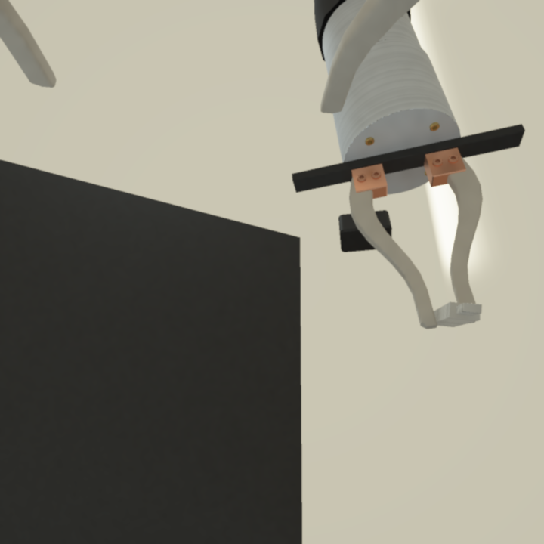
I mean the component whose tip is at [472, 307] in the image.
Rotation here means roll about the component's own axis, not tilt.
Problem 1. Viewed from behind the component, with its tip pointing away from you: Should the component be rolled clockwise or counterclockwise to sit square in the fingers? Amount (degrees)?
Clockwise, 15°
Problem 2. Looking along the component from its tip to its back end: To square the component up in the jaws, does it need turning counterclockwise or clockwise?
Counterclockwise
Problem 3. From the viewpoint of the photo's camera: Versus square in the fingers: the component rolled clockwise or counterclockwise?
Clockwise
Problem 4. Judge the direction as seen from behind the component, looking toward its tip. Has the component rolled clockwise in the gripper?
No
